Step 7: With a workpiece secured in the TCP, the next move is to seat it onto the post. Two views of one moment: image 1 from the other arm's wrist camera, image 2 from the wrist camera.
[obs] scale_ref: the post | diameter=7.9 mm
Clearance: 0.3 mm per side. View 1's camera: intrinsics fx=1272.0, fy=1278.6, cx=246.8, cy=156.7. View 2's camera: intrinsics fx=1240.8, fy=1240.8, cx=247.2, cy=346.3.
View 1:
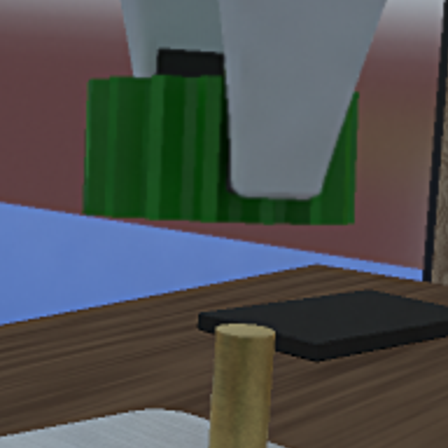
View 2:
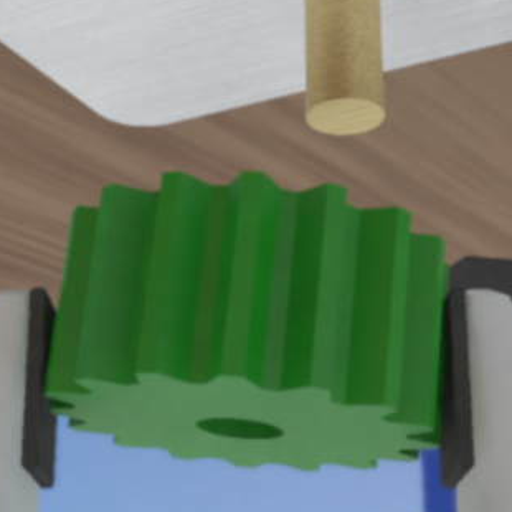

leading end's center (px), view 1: x=217, y=218
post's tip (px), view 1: x=245, y=330
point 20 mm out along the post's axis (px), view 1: x=255, y=179
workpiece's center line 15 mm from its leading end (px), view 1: x=222, y=109
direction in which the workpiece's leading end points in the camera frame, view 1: [-0.04, 1.00, -0.02]
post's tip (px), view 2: x=345, y=117
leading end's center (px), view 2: x=258, y=251
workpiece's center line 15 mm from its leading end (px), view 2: x=243, y=398
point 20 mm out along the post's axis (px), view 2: x=349, y=306
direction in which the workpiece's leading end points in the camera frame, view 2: [0.10, -0.95, 0.29]
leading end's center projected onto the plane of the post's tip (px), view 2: x=258, y=126
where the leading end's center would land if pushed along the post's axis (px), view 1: x=211, y=316

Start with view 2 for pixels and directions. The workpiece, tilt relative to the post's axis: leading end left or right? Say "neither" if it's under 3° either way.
right

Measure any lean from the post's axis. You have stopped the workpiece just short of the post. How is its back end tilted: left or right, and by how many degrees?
Left, 6°

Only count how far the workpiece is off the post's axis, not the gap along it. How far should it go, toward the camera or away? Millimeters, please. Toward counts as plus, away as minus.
+1.7 mm

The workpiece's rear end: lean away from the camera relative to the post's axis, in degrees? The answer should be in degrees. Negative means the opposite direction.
0
